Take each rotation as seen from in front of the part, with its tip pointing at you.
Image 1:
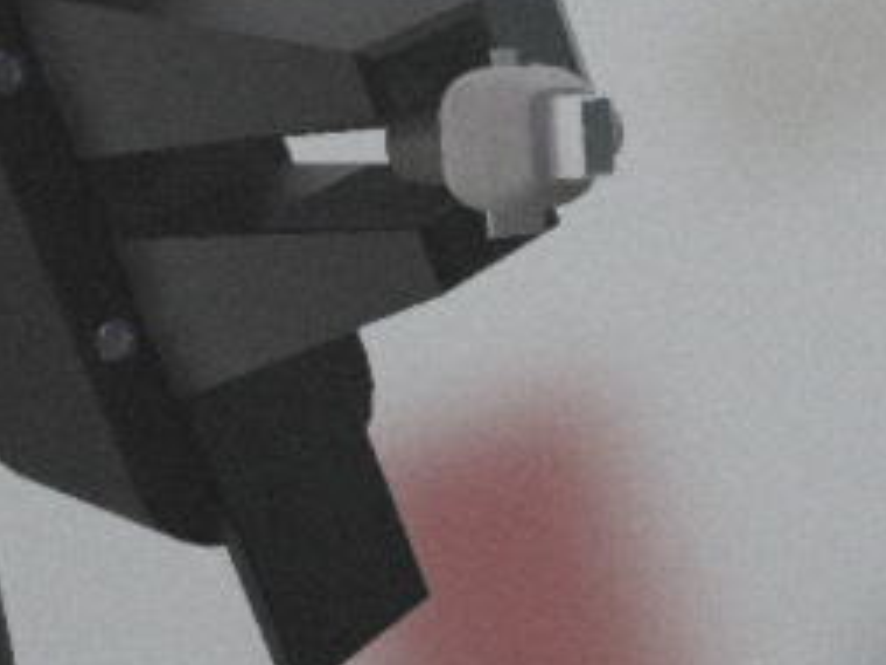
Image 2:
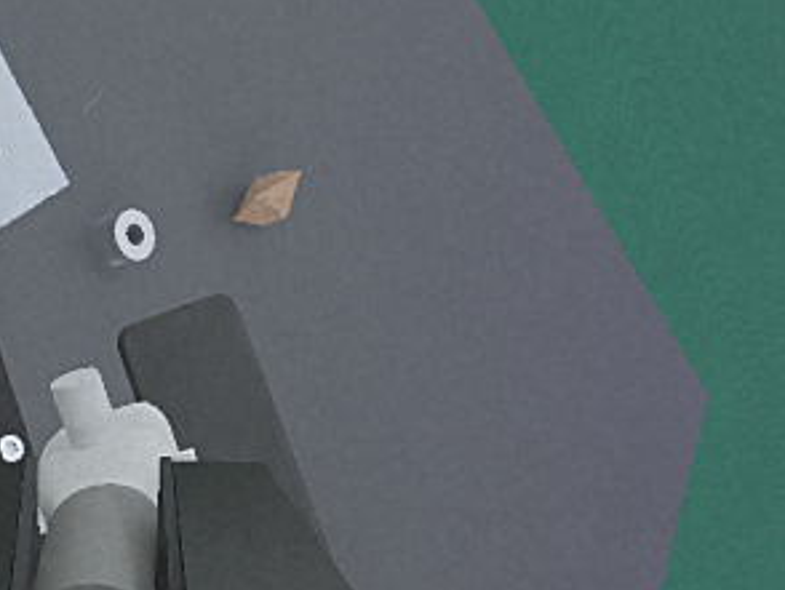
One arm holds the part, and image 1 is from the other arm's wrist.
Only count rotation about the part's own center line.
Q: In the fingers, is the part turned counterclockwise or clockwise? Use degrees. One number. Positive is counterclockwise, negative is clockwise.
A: -19
